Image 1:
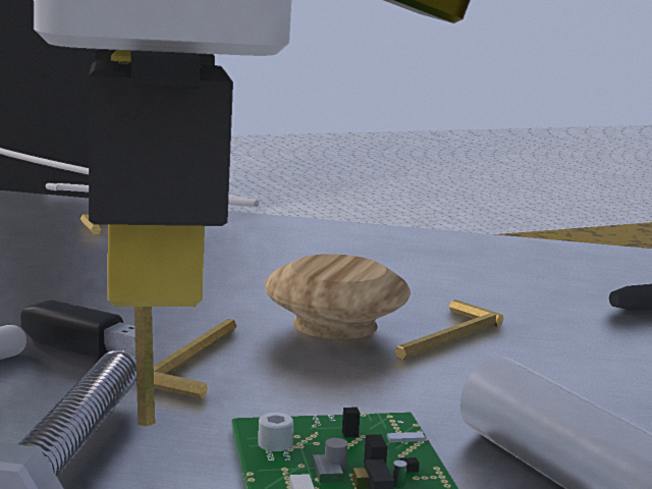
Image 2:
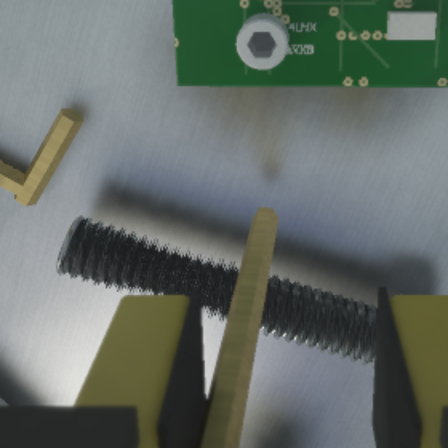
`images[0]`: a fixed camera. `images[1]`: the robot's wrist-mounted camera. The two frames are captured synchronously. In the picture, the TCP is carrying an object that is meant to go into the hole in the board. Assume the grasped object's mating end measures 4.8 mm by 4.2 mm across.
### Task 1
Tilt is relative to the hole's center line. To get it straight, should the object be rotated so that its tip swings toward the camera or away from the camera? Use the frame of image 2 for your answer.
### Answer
Away from the camera
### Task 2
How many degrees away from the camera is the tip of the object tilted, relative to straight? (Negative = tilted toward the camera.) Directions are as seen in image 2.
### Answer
-2.3°
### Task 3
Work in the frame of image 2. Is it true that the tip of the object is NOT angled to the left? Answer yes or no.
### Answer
yes
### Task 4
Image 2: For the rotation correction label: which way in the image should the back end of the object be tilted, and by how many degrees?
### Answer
Right, 2.6°
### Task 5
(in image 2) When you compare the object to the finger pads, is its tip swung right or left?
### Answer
right
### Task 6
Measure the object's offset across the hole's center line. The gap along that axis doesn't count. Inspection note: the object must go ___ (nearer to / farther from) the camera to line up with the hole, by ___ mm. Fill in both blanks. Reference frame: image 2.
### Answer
Nearer to, 32.0 mm
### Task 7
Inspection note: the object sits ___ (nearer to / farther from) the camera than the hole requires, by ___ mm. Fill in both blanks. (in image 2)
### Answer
Farther from, 32.0 mm
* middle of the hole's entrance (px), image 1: (276, 419)
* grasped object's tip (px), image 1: (146, 423)
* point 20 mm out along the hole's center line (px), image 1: (279, 345)
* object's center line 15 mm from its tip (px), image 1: (144, 365)
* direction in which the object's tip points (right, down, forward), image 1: [-0.01, 0.98, 0.22]
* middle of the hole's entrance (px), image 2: (261, 44)
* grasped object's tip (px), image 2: (266, 216)
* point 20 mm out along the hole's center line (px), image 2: (253, 74)
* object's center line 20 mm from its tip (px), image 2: (252, 281)
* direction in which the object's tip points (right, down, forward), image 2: [0.07, -0.32, 0.94]
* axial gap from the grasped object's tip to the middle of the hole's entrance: 0.3 mm
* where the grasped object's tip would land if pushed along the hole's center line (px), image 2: (266, 216)
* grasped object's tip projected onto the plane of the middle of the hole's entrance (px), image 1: (146, 424)
